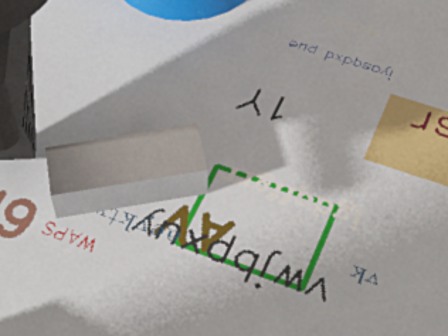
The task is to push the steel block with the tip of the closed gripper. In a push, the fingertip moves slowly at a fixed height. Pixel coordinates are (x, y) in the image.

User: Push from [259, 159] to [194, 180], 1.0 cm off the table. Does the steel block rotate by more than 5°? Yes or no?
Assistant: Yes

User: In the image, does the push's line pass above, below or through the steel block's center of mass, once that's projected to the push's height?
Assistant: Below it

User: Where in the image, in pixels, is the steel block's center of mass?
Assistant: [127, 170]

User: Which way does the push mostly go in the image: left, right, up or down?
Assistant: left
